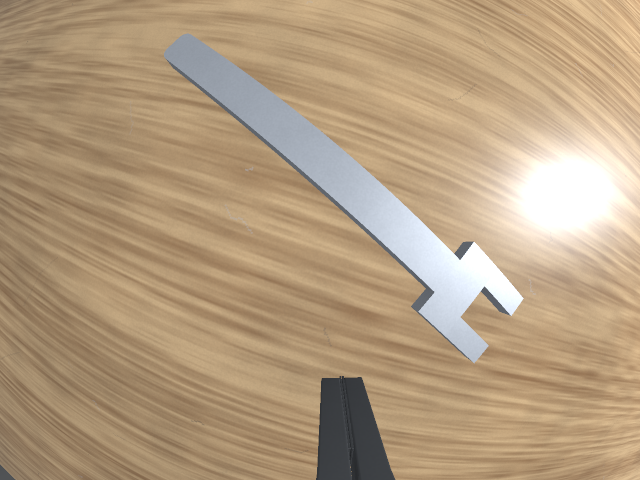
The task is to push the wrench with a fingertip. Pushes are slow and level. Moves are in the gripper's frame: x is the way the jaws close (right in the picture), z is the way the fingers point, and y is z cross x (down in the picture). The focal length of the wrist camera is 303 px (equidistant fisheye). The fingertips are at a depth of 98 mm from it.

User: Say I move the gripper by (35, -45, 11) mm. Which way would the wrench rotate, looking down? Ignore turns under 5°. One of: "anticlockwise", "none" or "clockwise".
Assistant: anticlockwise

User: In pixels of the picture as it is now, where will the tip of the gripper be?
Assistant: (442, 254)

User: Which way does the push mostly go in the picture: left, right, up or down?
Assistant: up

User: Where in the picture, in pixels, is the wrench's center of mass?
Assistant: (349, 187)
